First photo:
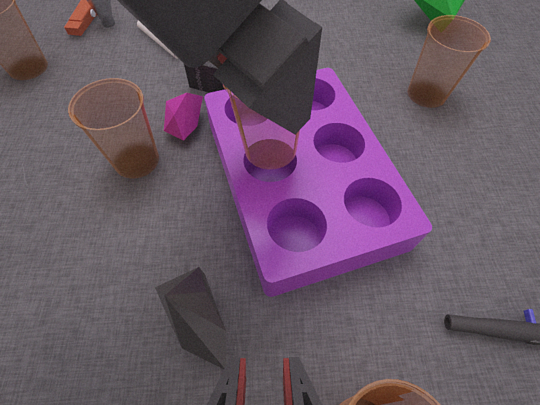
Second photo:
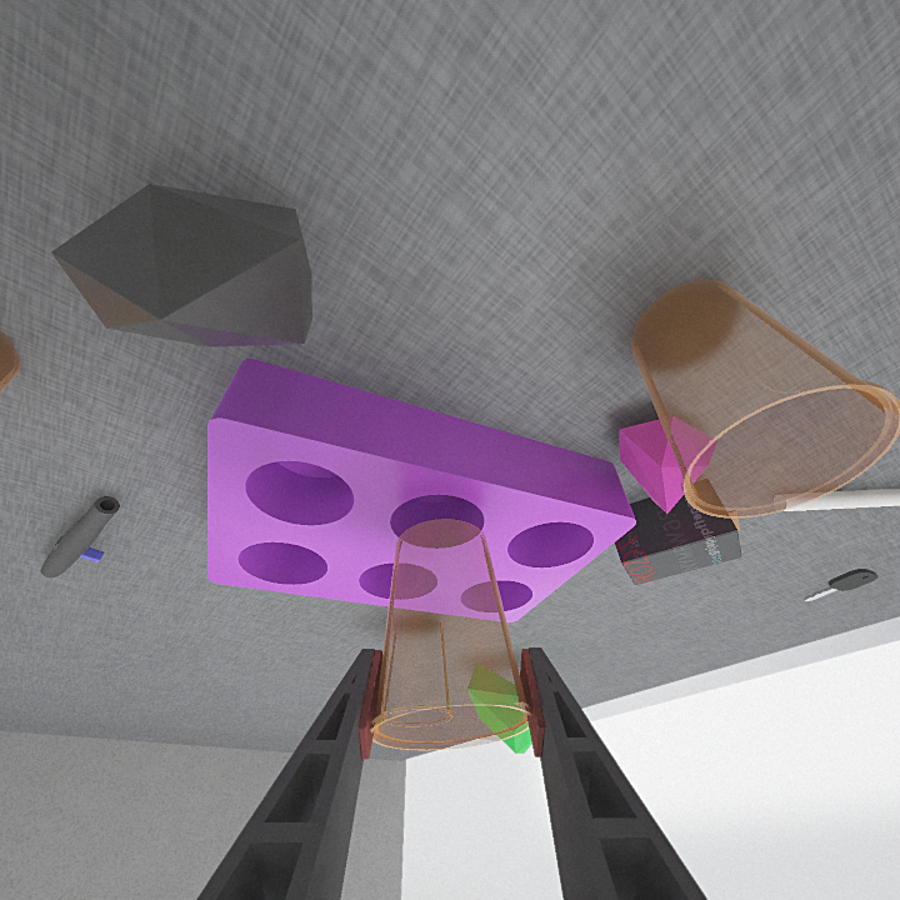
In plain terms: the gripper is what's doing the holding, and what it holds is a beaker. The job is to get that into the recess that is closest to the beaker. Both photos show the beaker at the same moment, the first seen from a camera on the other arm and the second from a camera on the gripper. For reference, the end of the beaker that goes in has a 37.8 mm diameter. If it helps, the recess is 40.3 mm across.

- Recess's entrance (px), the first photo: (270, 159)
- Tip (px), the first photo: (270, 148)
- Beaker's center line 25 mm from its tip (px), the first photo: (269, 123)
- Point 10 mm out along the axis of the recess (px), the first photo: (270, 151)
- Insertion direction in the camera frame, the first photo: [-0.01, 0.51, 0.86]
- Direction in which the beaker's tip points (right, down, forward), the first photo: [0.04, 0.51, 0.86]
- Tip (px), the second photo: (441, 546)
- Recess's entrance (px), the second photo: (437, 523)
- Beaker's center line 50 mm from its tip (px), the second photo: (449, 675)
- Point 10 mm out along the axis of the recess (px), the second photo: (437, 544)
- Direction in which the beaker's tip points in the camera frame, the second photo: [-0.08, -0.70, 0.71]
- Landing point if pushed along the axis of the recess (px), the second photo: (441, 525)
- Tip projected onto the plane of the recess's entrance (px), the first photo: (270, 157)

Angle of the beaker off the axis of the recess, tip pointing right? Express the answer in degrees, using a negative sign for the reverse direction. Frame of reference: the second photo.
-2

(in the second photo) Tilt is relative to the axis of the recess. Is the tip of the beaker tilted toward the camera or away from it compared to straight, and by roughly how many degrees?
Away from the camera, 2°

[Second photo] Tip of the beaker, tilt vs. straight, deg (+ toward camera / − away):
-2°

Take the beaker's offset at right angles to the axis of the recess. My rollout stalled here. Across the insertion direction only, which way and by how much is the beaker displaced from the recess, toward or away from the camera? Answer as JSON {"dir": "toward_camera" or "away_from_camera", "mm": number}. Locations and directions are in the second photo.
{"dir": "away_from_camera", "mm": 2}

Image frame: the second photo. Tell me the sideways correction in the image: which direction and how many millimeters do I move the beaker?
Left, 2 mm

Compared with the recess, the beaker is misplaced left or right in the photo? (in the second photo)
Right
